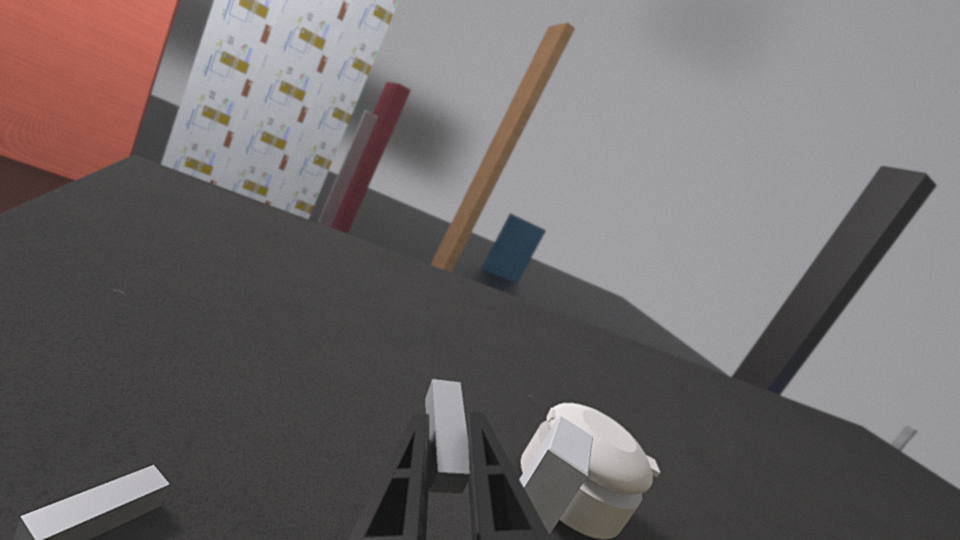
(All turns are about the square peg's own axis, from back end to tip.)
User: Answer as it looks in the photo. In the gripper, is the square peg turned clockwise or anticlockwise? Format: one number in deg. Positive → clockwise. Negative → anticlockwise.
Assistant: 15.8
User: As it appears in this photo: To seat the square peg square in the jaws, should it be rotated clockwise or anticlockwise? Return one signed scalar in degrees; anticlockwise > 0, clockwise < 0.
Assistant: 15.8
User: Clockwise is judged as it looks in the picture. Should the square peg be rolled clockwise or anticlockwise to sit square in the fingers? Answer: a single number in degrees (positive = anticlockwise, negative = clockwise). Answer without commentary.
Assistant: 15.8
